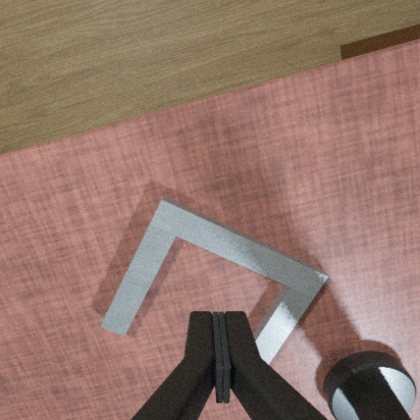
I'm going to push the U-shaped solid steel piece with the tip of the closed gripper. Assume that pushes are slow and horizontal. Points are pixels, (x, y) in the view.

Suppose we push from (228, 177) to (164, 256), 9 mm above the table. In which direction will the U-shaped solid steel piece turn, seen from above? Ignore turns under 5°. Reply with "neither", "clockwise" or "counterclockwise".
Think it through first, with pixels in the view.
In the view, it goes mostly down.
The center of mass is at (219, 284).
The push's line passes left of the center of mass.
Pushing down, left of the center of mass, turns it counterclockwise.
Answer: counterclockwise
